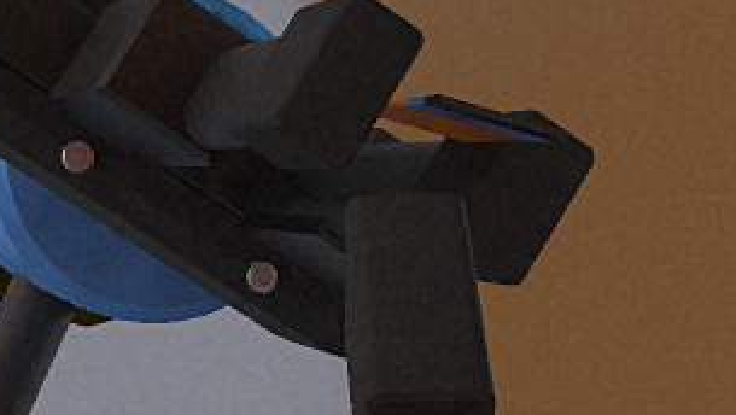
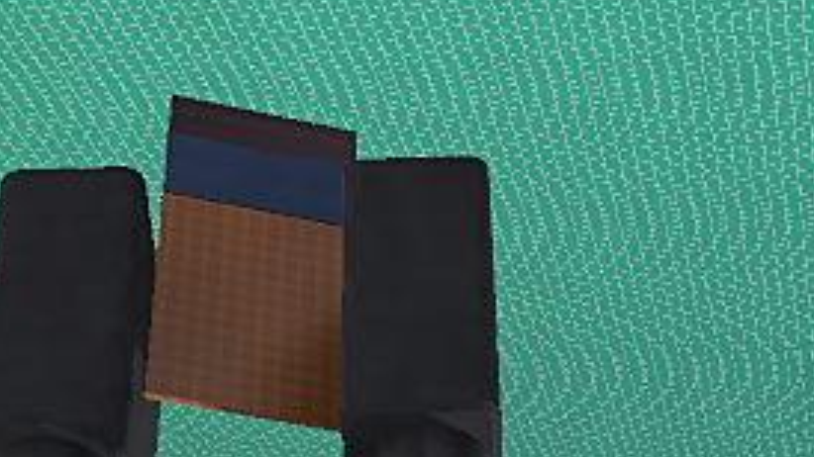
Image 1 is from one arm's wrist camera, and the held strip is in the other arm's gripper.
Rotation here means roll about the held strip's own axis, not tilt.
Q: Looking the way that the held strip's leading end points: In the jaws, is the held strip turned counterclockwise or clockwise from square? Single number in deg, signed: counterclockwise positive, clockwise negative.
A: -18

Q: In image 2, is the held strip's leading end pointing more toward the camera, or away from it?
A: away
